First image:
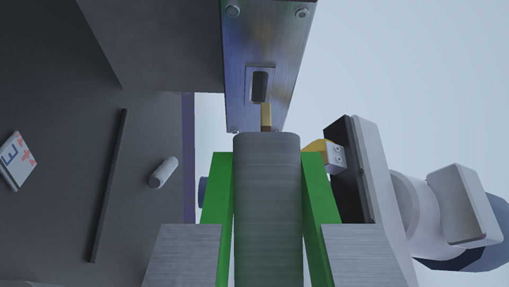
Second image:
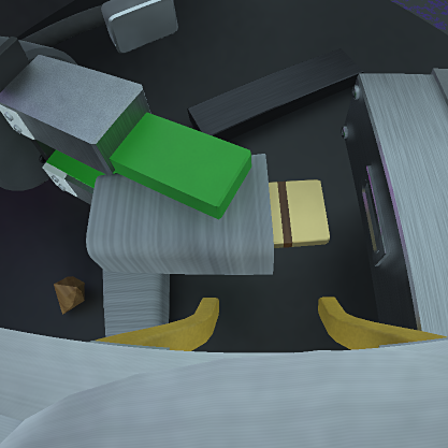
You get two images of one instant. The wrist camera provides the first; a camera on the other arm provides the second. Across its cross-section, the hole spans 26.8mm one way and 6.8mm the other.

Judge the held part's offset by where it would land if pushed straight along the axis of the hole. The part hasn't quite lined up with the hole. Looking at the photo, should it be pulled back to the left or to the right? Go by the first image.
It should be pulled back to the left.
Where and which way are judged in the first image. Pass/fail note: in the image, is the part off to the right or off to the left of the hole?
Off to the right
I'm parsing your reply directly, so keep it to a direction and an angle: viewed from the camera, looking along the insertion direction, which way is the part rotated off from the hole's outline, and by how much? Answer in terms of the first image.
counterclockwise 3°
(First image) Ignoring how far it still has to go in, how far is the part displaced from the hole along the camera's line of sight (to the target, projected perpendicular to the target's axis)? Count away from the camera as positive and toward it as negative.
-2.0 mm
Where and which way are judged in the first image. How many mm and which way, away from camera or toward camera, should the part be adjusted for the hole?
2.0 mm away from the camera.
